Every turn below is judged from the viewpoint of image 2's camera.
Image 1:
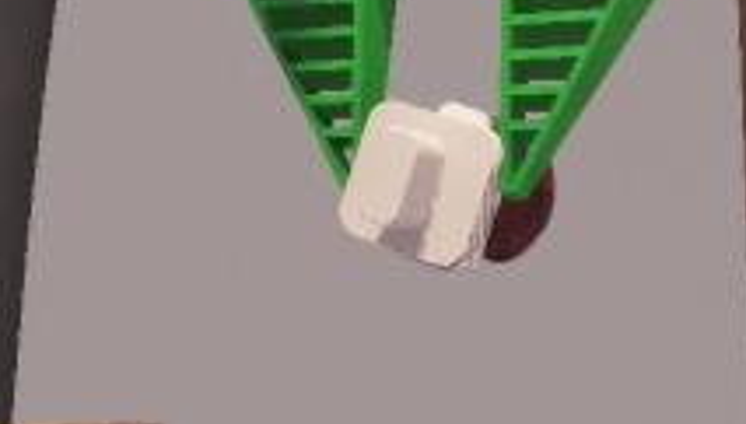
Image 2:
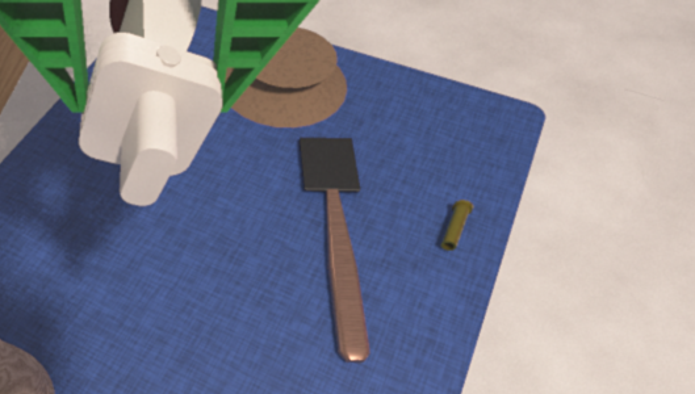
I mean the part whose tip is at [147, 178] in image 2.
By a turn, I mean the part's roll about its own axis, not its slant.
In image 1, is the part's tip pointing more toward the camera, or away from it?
Toward
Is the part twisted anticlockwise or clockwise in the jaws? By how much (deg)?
Clockwise, 19 degrees
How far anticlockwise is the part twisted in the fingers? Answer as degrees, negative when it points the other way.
-19
